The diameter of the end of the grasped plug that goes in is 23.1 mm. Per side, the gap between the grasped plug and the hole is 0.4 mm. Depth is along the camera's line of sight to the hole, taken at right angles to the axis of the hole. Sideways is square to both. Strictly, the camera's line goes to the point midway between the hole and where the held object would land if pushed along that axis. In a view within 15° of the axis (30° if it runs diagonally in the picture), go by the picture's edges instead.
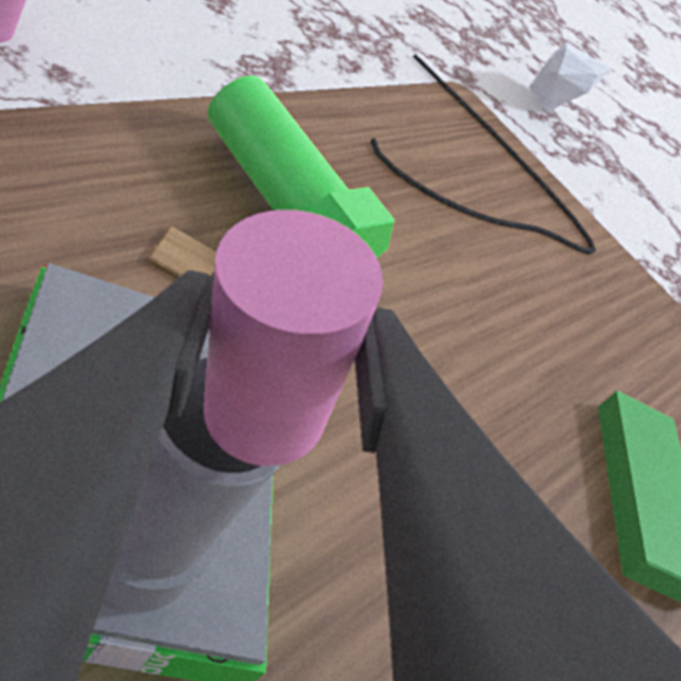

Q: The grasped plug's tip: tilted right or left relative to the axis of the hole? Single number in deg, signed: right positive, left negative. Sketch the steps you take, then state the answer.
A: Tip at (265, 411)
30 mm back along its center line: (293, 297)
If it were straight, that would be at (346, 305)
The difference has a component of 48.0 px left
At about 6.62 px/mm, that's 48.0 / 6.62 = 7.3 mm
Its top leans asin(7.3 / 30) = 14° that way, so its tip points right
Answer: 14
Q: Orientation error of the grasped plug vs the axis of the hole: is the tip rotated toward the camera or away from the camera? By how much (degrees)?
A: away, 9 degrees
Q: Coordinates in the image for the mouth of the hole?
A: (221, 413)
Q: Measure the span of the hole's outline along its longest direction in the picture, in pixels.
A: 133 px
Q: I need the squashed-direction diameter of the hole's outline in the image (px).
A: 104 px
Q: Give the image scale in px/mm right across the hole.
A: 5.6
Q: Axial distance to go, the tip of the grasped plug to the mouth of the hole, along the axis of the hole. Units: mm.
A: 7.0 mm
